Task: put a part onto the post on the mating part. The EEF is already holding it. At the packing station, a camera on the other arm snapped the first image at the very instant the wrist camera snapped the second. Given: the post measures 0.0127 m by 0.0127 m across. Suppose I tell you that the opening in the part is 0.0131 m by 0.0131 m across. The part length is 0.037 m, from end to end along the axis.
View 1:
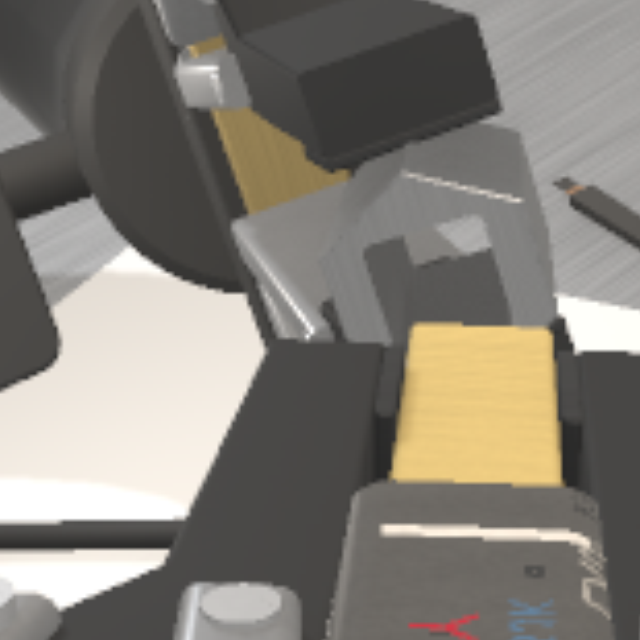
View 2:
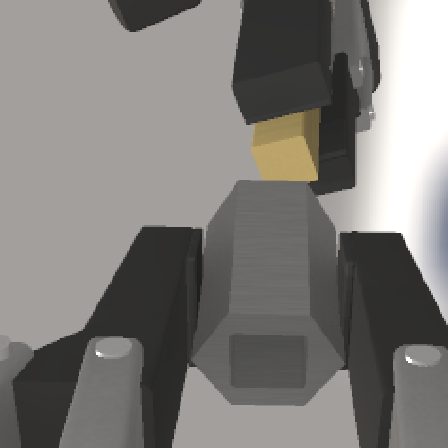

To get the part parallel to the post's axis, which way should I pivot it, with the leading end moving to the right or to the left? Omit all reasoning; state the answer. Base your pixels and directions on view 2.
right
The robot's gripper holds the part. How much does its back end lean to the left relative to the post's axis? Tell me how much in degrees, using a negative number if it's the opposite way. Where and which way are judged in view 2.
-3
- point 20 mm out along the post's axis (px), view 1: (482, 316)
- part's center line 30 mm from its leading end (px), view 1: (446, 220)
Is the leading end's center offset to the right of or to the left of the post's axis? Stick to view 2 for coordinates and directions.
left
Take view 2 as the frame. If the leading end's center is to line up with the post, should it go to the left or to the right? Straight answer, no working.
right
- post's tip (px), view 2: (284, 164)
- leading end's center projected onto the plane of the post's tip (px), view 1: (428, 391)
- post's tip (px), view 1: (479, 391)
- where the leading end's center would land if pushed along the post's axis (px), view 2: (279, 147)
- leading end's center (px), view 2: (271, 226)
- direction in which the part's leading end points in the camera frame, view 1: [0.01, 0.37, -0.93]
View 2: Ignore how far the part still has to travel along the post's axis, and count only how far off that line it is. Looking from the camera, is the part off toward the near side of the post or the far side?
Near side
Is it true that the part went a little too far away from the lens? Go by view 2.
No
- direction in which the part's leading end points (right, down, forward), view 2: [0.01, -0.68, 0.73]
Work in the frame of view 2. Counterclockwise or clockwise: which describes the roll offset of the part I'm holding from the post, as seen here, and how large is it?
Clockwise, 19°.
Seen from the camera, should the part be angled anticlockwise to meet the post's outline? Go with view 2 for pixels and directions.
Yes
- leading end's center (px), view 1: (439, 288)
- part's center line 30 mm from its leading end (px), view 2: (268, 331)
